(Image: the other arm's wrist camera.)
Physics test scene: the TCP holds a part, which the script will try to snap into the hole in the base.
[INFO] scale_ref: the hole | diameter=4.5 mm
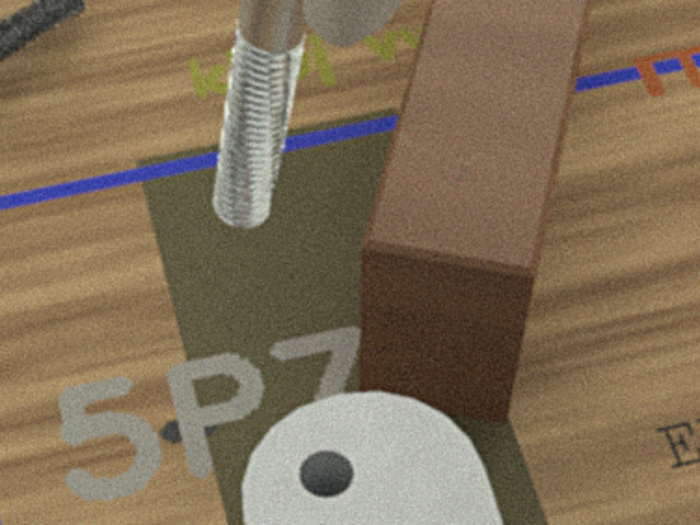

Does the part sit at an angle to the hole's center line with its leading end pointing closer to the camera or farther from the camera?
farther
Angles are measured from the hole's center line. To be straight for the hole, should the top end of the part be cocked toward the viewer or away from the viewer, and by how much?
Away from the viewer, 2°
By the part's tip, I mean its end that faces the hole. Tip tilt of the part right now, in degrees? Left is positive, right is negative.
+10°
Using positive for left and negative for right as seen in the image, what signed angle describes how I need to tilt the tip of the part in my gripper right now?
-10°
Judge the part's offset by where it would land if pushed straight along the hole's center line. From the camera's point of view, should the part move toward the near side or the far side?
Toward the near side.
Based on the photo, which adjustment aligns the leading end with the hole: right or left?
right
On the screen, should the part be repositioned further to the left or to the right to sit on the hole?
It should be repositioned further to the right.
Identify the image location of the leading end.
(241, 206)
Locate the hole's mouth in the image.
(326, 473)
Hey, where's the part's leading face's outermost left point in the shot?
(211, 204)
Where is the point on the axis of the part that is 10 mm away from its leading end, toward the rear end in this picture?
(259, 100)
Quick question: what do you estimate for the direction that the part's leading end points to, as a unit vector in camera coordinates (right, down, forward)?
[-0.15, 0.41, 0.90]
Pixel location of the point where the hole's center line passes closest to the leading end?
(321, 263)
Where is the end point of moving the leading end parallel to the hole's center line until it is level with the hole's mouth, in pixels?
(262, 424)
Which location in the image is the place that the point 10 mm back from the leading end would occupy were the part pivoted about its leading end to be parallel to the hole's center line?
(231, 95)
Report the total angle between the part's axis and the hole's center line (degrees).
10
